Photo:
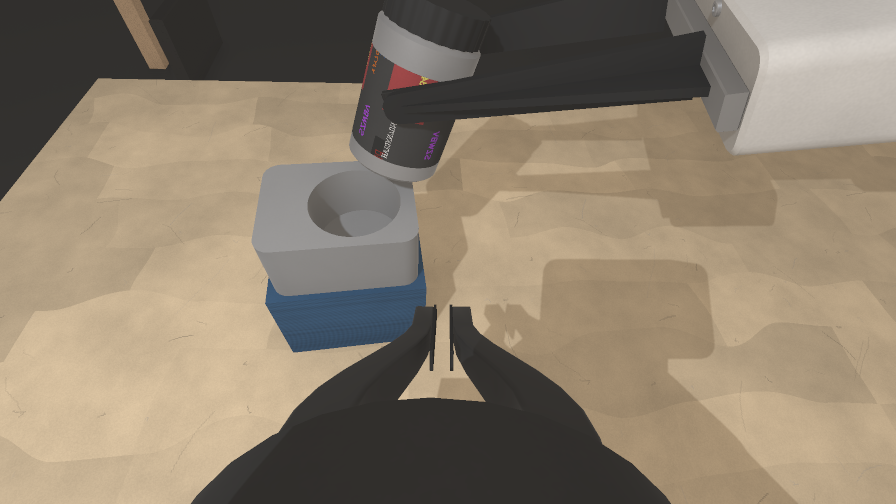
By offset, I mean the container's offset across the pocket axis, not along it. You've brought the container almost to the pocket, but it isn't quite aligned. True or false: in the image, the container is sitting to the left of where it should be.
False
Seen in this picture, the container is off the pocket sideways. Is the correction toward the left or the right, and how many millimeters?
Toward the left, 21.1 mm
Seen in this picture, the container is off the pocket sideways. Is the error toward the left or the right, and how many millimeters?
Toward the right, 21.1 mm
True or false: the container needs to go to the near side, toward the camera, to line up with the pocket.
True
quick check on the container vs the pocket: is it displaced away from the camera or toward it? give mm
away from the camera, 15.1 mm
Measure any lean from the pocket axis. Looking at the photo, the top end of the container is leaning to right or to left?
right
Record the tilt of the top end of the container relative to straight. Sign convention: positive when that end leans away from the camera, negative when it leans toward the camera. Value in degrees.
9°
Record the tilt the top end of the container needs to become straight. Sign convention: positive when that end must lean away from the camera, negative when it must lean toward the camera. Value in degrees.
-9°
